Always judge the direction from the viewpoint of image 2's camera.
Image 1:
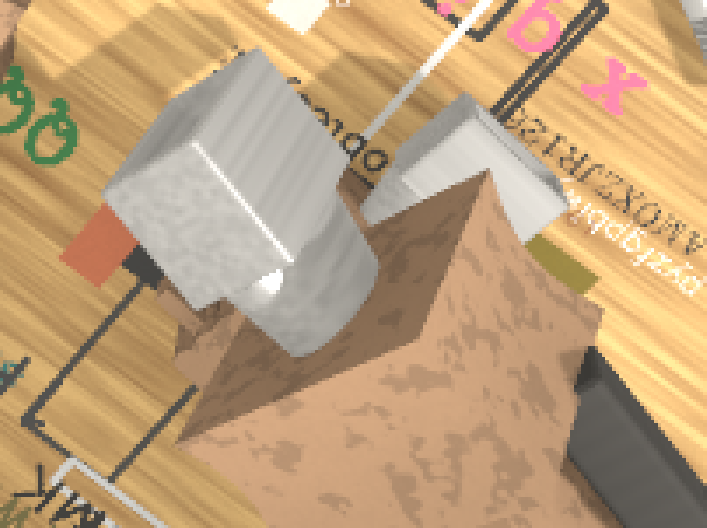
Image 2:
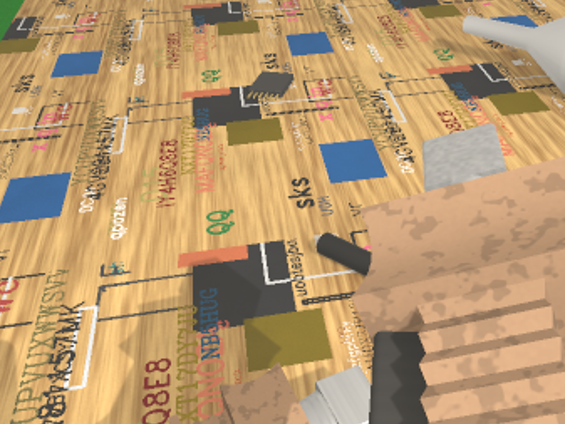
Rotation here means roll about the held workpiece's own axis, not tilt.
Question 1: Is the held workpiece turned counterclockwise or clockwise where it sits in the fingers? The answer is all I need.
Counterclockwise
